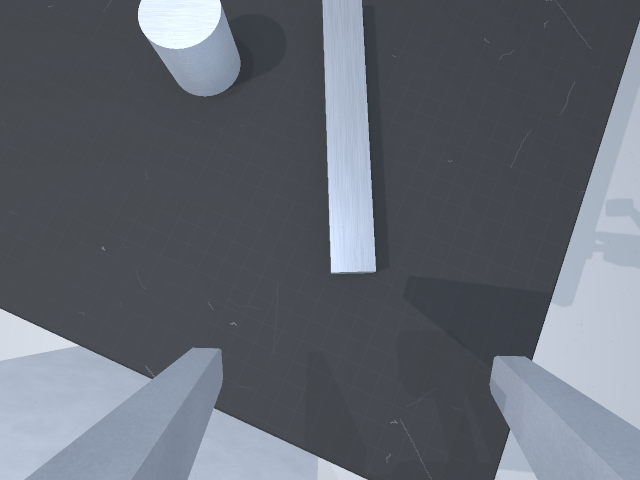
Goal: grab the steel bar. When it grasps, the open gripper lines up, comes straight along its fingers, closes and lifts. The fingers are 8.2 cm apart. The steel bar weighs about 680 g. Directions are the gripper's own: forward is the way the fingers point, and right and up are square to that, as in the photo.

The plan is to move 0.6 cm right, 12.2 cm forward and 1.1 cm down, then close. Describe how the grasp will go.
It swings in the fingers, since they grip too far from its center of mass.
